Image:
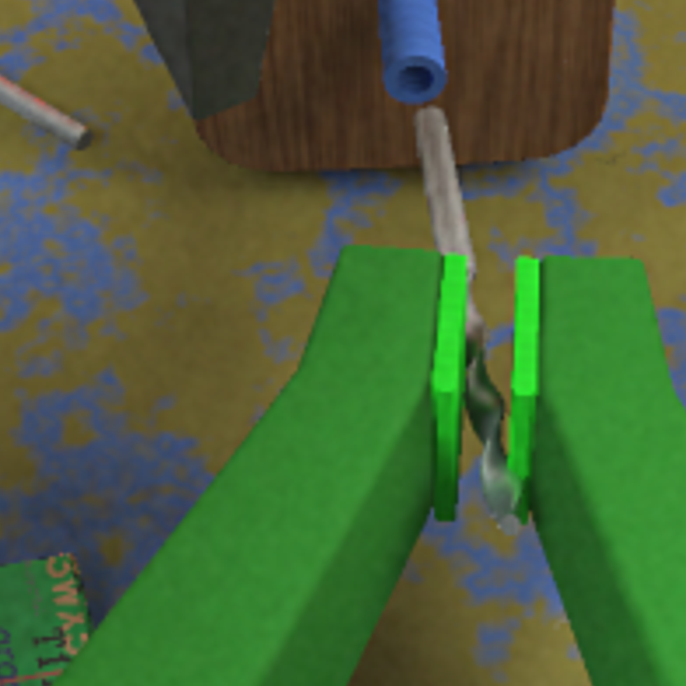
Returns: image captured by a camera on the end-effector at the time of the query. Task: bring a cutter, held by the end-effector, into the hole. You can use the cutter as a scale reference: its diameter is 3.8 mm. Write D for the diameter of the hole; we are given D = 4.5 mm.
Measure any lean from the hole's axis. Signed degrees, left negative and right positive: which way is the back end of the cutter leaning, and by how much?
+2°
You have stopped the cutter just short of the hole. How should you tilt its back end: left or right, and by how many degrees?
Left, 2°
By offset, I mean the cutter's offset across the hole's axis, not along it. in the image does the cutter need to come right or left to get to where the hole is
left
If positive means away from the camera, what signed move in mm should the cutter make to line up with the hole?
-1.6 mm
